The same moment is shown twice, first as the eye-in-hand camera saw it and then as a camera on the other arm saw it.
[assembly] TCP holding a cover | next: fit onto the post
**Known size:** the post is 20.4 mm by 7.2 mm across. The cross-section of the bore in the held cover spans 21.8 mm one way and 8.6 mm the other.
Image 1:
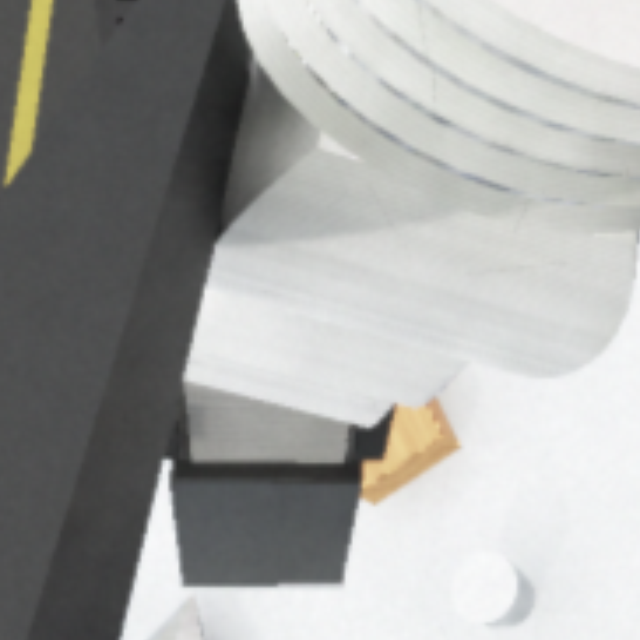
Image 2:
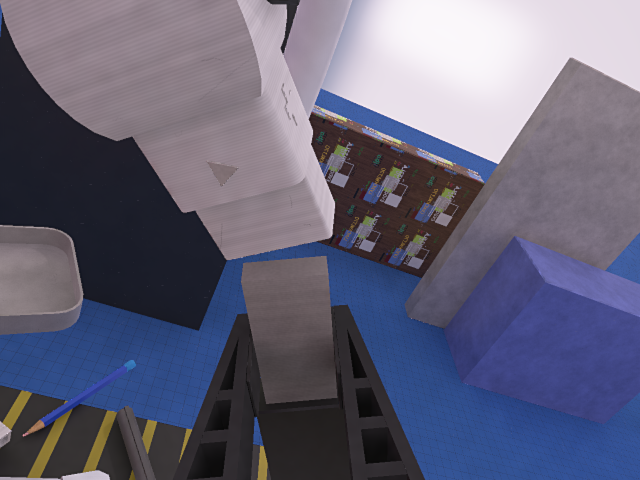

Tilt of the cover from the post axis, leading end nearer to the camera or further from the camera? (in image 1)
nearer

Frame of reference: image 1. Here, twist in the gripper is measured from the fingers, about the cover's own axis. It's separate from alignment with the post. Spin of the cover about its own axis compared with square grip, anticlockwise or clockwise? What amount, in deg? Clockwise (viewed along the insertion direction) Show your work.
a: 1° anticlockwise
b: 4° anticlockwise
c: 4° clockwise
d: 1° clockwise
Across its leading end, its midline runs from (157, 314) to (383, 375)
Square in the fingers, that would run from (155, 322) to (384, 368)
So it's rolled about 4° clockwise
Final answer: c

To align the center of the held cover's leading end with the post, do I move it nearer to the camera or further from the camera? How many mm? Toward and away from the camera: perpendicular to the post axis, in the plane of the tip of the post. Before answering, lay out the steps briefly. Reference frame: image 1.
Image 1: leading end at (273, 345), post at (273, 325)
Image 2: leading end at (281, 231), post at (284, 268)
Let g be the gap along the axis, d the offset away from image 1's camera, and s the offset to the right in image 1
s ≈ 0.0 mm
In image 1 it looks -2.3 mm out along the axis: 0.33 g + 0.94 d = -2.3
In image 2 it looks 8.8 mm out along the axis: 0.79 g - 0.61 d + 0.04 s = 8.8
Solving: g = 7.3 mm, d = -5.0 mm
Final answer: further, 5.0 mm

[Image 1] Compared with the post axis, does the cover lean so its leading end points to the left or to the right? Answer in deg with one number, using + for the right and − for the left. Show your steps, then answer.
Leading end at (273, 345)
50 mm back along its center line: (430, 152)
If it were straight, that would be at (280, 165)
The difference has a component of 150.6 px to the right
At about 10.97 px/mm, that's 150.6 / 10.97 = 13.7 mm
Its rear end leans asin(13.7 / 50) = 16° that way, so its leading end points to the left
Final answer: -16

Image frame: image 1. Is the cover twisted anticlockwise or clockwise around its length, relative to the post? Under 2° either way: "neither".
clockwise

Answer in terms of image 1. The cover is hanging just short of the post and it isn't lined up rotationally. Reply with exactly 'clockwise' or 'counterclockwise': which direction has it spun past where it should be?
clockwise

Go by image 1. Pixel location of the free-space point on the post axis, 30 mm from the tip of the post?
(277, 228)

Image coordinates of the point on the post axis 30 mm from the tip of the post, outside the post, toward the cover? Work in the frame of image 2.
(269, 153)

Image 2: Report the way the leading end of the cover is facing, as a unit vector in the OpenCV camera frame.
[0.33, 0.73, 0.60]

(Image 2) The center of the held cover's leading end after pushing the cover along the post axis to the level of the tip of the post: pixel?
(284, 256)

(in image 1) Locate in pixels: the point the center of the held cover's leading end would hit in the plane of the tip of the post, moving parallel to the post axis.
(272, 366)
